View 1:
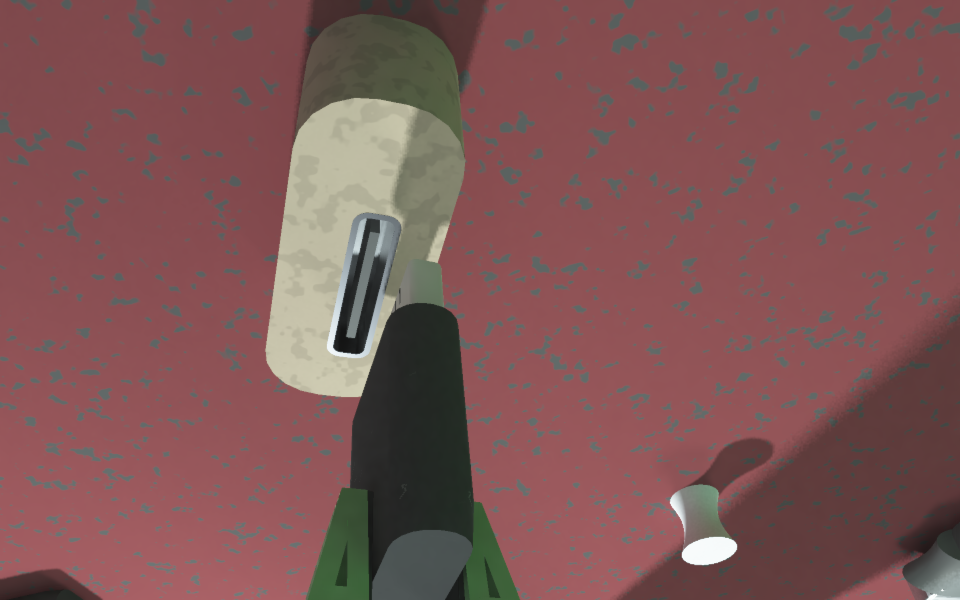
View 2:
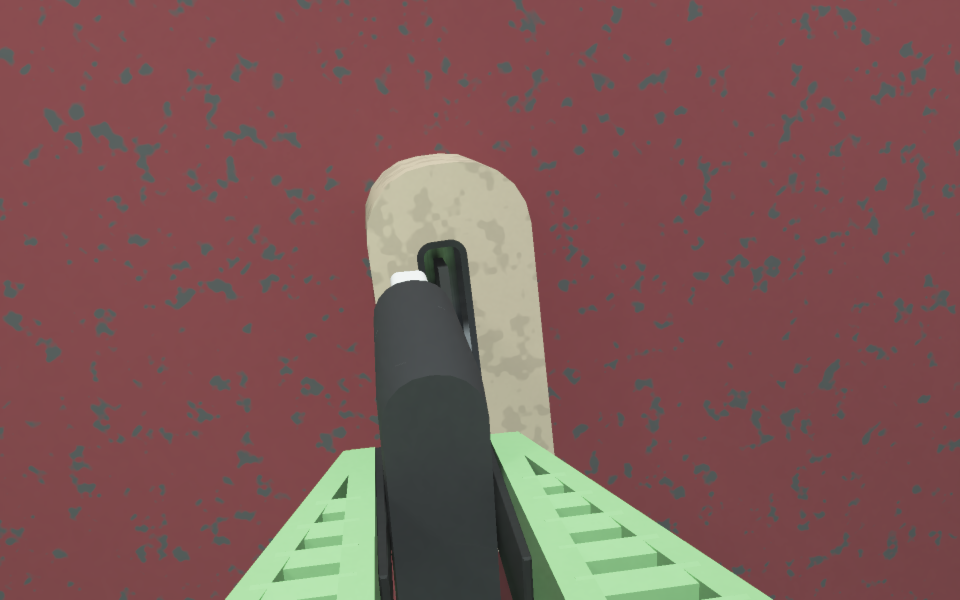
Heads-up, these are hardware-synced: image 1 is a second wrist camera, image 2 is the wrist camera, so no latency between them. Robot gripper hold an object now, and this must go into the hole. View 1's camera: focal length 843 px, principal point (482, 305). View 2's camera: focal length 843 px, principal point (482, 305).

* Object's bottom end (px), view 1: (401, 330)
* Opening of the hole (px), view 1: (361, 291)
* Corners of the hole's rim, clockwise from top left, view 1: (360, 216), (396, 222), (362, 355), (331, 351)
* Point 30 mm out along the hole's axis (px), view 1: (354, 428)
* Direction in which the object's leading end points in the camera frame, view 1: [-0.08, -0.69, 0.71]
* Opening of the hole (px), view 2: (453, 346)
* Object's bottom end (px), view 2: (416, 374)
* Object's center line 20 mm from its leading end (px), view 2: (425, 423)
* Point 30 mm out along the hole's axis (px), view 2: (479, 408)
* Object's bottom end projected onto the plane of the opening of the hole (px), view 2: (412, 357)
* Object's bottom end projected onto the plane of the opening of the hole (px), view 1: (401, 293)

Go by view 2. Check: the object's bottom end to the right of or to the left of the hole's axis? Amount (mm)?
7 mm left

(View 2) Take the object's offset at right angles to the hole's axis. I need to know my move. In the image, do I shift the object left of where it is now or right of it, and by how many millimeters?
Right of it, 7 mm

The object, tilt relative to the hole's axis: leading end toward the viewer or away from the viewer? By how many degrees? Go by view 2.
1° toward

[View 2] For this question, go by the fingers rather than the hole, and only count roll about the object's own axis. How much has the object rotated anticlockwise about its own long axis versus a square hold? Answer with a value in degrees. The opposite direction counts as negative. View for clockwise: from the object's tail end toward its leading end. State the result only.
0

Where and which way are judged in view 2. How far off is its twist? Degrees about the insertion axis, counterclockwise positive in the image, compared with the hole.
-3

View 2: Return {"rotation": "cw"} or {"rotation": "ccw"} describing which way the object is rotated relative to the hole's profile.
{"rotation": "cw"}

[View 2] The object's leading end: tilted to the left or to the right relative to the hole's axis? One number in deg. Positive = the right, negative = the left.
1
